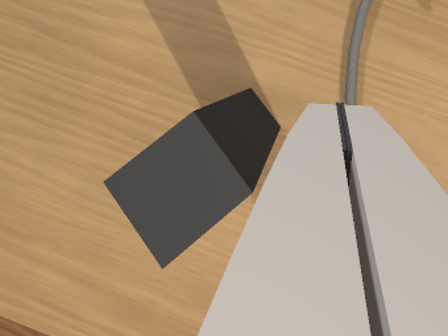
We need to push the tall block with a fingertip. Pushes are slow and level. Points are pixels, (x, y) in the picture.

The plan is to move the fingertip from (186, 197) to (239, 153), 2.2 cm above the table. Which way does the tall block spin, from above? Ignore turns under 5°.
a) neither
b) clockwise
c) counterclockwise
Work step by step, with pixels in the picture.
In the picture, it goes mostly right.
The center of mass is at (223, 144). Projected to the push's height, it's at (234, 134).
The push's line passes below the center of mass.
Pushing right, below the center of mass, turns it counterclockwise.
Answer: c
